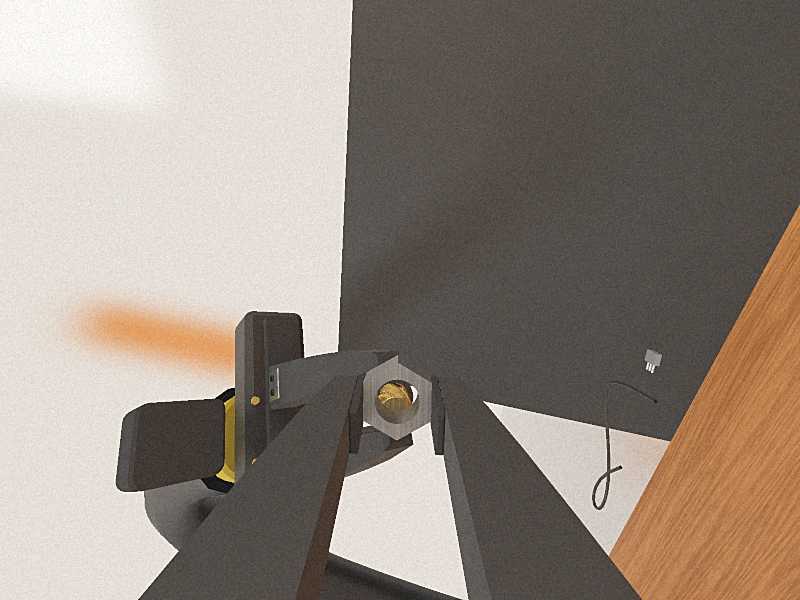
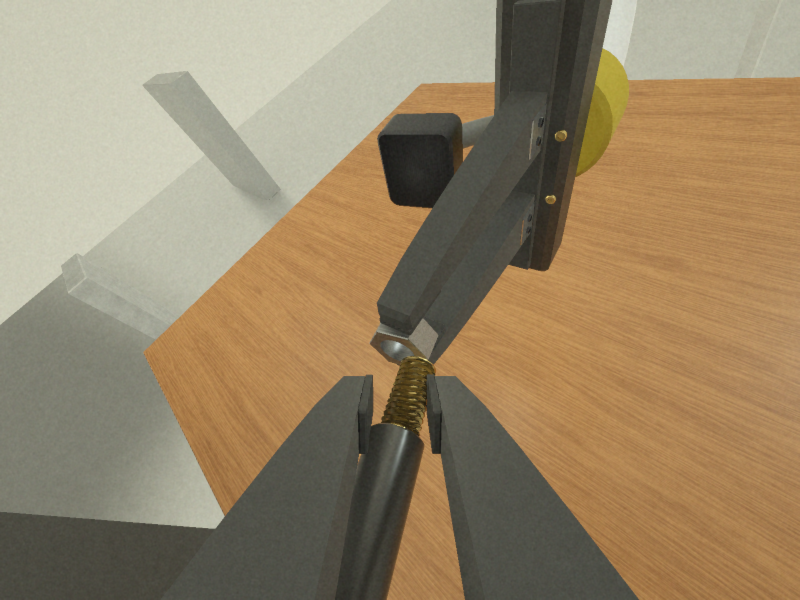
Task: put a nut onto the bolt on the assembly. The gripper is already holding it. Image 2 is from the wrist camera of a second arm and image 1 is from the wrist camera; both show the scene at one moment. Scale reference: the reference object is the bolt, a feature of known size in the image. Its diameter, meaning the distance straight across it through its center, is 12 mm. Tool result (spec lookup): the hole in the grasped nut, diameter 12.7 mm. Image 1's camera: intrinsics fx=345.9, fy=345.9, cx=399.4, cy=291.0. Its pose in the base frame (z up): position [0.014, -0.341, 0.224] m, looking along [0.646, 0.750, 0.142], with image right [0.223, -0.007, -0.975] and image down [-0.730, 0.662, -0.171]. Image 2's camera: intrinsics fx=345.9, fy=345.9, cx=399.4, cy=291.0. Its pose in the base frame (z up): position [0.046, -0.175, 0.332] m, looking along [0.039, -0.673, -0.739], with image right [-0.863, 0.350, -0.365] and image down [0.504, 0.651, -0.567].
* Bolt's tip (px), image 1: (396, 414)
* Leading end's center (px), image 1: (397, 389)
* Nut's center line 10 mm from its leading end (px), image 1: (397, 401)
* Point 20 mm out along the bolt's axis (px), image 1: (399, 436)
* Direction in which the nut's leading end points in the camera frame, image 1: [0.00, -0.04, 1.00]
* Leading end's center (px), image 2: (397, 351)
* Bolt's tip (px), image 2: (418, 365)
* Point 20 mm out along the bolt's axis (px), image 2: (433, 318)
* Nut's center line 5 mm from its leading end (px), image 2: (403, 339)
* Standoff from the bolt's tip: 4.1 mm
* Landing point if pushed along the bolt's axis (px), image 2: (393, 361)
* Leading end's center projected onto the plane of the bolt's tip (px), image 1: (396, 387)
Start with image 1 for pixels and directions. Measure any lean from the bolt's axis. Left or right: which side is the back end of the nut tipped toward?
Left
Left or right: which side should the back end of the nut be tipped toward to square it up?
Right
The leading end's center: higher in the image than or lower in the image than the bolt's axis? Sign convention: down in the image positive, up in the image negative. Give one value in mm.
-8.6
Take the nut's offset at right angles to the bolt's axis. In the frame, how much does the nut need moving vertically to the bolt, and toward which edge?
8.6 mm, toward the bottom edge
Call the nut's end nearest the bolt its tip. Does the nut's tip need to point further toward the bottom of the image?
Yes
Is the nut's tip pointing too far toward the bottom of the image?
No
